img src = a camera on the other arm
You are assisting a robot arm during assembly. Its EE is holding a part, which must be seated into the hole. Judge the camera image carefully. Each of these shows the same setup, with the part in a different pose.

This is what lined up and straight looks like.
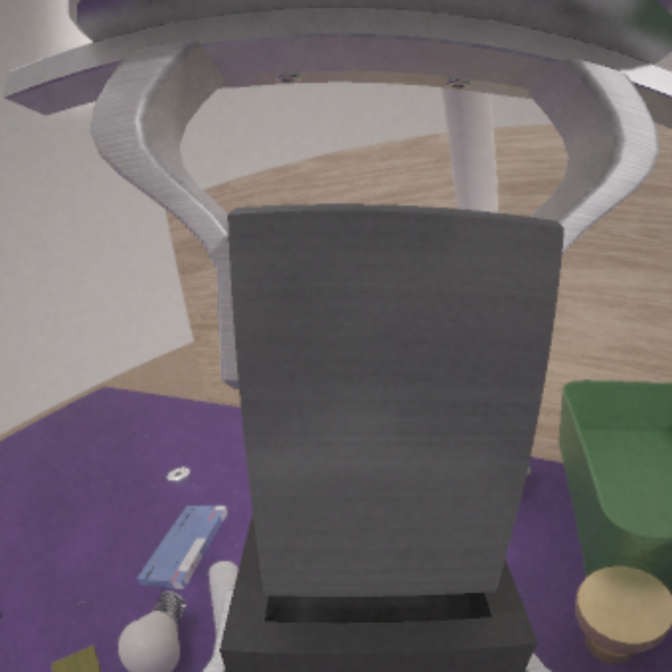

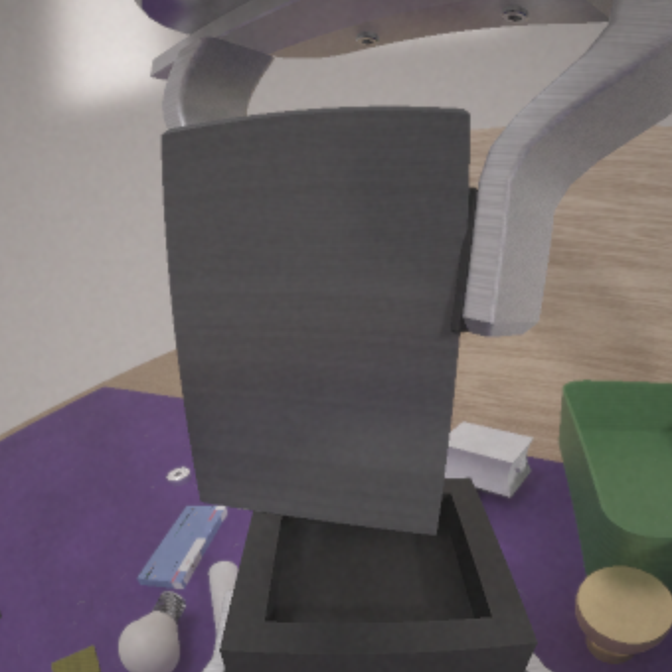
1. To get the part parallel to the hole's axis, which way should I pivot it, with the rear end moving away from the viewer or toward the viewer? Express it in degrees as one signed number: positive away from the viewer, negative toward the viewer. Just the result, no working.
0
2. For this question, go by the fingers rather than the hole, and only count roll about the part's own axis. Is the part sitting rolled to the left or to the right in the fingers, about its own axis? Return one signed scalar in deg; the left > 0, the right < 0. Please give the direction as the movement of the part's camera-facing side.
-30
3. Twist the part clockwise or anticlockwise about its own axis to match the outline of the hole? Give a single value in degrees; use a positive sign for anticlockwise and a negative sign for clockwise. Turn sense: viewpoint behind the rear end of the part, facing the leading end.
13
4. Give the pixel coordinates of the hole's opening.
(374, 548)
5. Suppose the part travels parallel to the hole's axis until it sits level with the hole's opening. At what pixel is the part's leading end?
(338, 534)

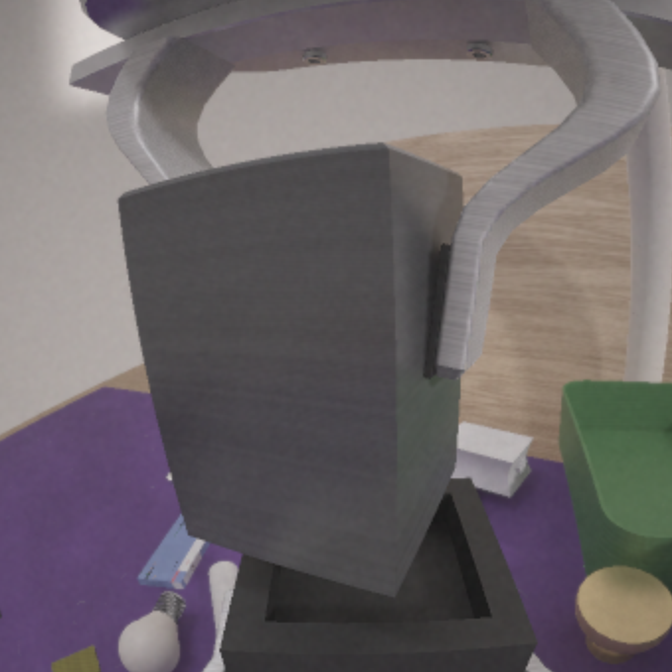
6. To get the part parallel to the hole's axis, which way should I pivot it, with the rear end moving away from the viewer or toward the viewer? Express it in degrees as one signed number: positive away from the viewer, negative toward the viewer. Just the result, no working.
0
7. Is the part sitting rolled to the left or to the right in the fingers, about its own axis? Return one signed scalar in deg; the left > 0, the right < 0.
0
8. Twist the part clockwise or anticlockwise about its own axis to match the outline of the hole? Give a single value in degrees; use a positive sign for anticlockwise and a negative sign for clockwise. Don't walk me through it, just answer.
25
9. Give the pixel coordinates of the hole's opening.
(374, 548)
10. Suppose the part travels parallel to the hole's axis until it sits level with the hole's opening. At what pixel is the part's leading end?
(332, 548)

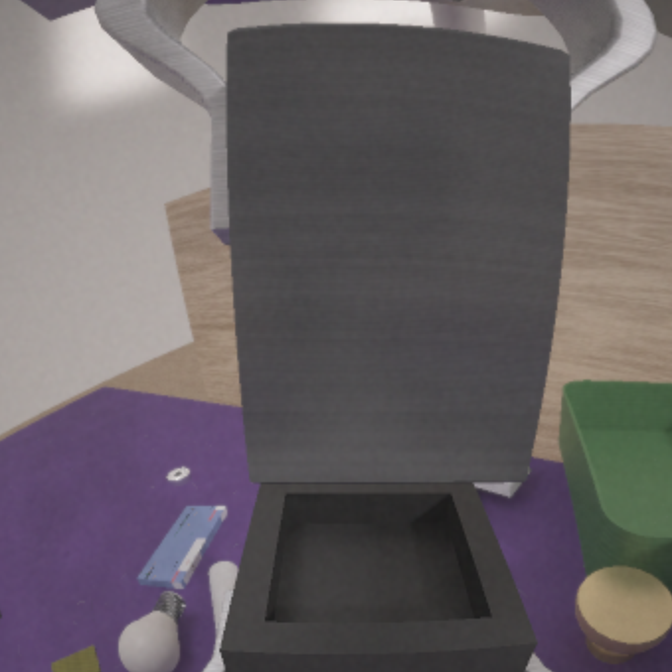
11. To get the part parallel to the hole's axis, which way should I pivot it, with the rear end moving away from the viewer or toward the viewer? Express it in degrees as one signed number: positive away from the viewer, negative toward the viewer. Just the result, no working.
0
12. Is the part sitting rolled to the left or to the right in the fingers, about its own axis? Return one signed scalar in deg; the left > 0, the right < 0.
0
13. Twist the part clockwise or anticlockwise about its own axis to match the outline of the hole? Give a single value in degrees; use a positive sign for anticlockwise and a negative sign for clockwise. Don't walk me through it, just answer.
0
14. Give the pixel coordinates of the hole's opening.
(374, 548)
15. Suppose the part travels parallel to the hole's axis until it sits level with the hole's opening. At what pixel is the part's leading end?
(374, 548)

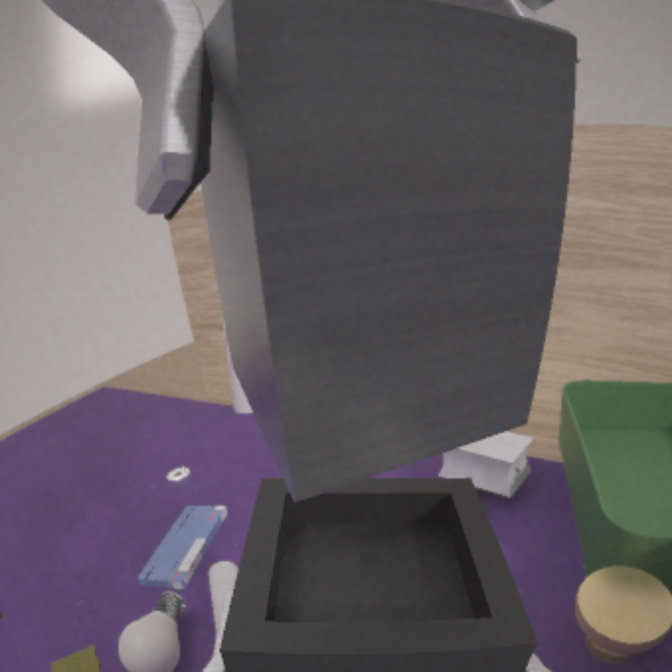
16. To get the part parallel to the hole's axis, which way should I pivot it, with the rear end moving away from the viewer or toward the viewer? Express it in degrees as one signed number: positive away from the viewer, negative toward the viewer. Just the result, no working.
12
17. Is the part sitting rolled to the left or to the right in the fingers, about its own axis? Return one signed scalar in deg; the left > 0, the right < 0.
7
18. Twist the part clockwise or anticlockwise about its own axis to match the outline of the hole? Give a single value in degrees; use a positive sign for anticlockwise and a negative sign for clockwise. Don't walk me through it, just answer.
-22
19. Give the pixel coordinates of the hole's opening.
(374, 548)
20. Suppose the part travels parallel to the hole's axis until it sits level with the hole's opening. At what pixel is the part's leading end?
(362, 541)

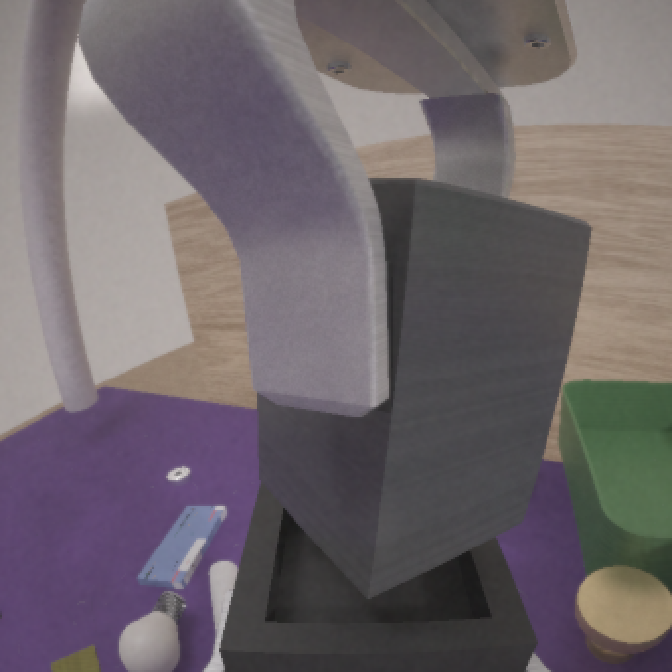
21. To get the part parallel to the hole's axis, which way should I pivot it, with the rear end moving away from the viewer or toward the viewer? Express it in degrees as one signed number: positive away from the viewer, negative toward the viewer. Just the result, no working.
-1
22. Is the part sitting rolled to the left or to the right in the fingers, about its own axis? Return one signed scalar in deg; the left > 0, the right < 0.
26
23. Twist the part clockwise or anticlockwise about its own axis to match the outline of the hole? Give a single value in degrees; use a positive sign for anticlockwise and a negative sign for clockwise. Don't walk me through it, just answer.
-33
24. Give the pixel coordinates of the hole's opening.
(374, 548)
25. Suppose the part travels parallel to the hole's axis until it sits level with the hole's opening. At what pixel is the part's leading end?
(386, 536)

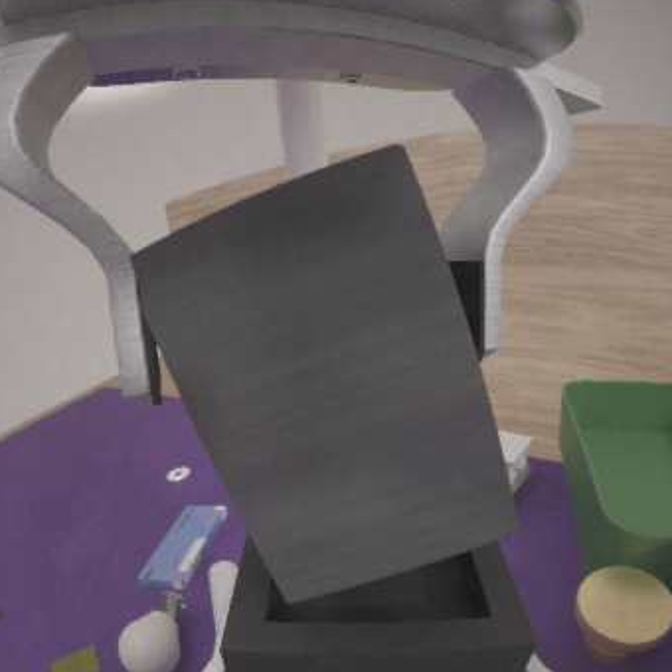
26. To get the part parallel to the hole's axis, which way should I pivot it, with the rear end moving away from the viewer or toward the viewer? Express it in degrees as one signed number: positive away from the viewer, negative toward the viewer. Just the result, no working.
-5
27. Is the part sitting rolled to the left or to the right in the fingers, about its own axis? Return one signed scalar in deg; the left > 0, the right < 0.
23
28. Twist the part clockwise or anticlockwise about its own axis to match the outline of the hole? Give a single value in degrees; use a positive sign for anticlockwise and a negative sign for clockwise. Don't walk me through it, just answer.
-1
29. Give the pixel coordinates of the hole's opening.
(374, 548)
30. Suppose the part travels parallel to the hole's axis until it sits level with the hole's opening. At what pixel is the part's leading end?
(389, 549)
